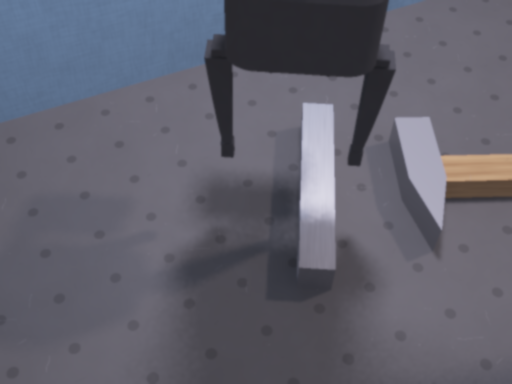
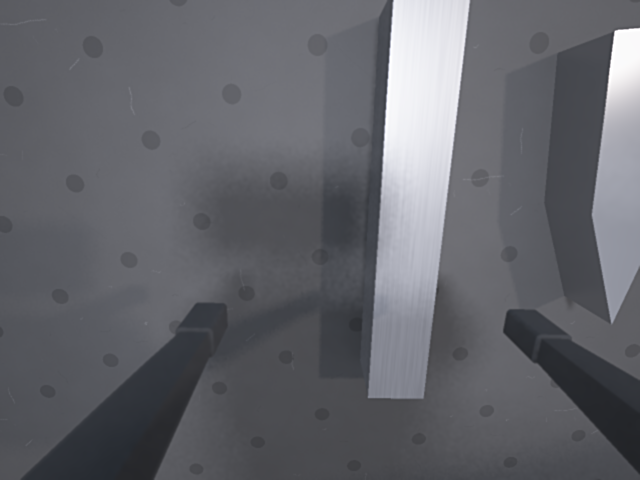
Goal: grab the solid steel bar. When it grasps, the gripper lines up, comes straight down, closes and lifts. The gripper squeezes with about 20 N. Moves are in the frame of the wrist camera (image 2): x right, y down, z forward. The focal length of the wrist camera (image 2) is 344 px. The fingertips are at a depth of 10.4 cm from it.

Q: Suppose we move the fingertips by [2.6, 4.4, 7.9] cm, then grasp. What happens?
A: It swings in the fingers, since they grip too far from its center of mass.
